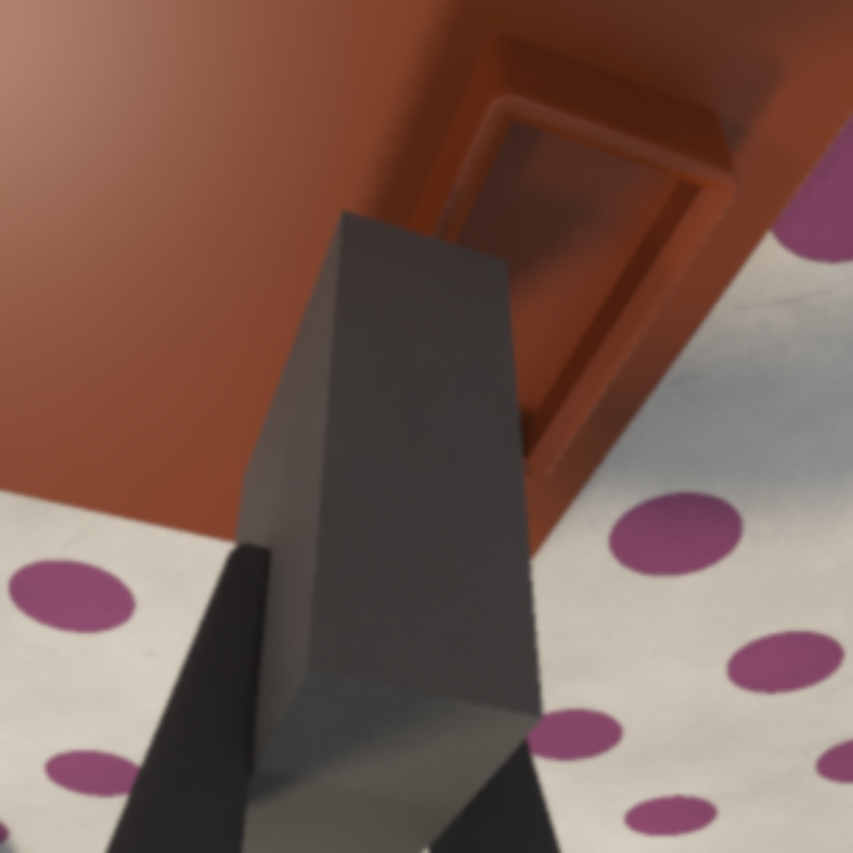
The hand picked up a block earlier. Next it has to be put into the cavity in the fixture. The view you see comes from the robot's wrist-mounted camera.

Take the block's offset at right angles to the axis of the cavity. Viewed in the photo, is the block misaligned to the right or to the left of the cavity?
Left

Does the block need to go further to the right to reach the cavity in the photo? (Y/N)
Y

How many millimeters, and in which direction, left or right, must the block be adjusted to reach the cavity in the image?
18.5 mm, right

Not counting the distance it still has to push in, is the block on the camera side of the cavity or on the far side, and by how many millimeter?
On the camera side, 3.5 mm.

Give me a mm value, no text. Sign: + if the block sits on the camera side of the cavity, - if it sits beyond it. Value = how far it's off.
3.5
